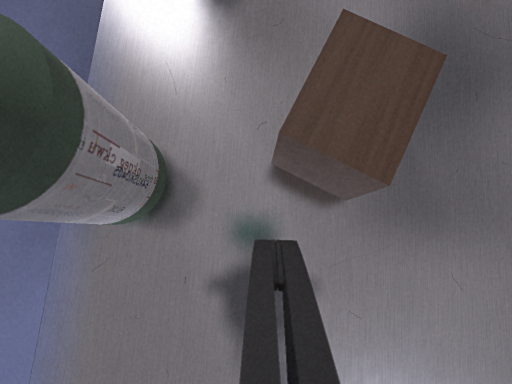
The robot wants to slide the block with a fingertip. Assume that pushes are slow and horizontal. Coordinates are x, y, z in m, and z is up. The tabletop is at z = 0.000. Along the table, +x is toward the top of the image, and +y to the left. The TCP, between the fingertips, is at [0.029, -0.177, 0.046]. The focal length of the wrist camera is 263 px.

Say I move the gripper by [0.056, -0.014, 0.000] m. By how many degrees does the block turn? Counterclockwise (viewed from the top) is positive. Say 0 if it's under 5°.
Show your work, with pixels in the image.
The push goes from [275, 243] to [303, 126].
In the image, it goes mostly up.
The center of mass is at [344, 118]. Projected to the push's height, it's at [357, 102].
The push's line passes left of the center of mass.
Pushing up, left of the center of mass, turns it clockwise.
Answer: -10
